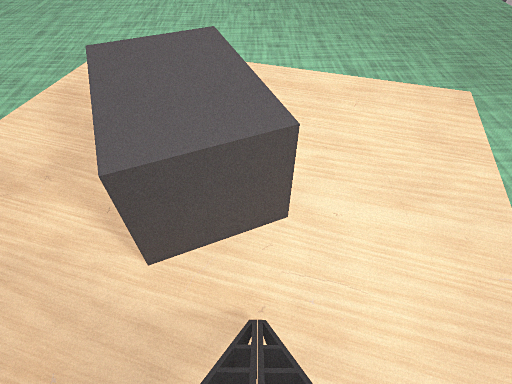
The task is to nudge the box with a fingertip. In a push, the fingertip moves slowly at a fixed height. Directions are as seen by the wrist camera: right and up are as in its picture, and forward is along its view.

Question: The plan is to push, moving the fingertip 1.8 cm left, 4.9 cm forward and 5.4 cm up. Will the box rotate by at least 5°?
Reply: Yes.

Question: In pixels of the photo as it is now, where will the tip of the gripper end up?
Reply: (225, 192)

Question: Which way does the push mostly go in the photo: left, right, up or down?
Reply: up

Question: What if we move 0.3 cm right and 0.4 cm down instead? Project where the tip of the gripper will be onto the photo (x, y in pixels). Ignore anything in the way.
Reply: (264, 334)

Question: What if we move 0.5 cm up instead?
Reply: (257, 312)
